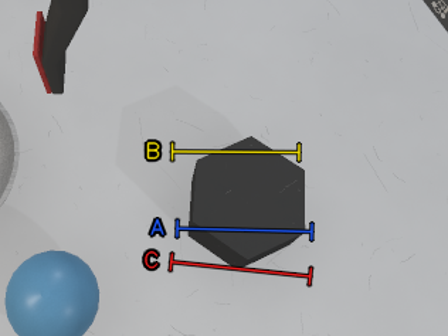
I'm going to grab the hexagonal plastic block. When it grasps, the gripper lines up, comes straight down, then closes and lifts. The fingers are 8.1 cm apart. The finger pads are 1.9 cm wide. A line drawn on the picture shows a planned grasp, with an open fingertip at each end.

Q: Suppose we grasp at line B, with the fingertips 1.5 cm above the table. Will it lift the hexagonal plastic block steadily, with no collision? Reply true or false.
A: false
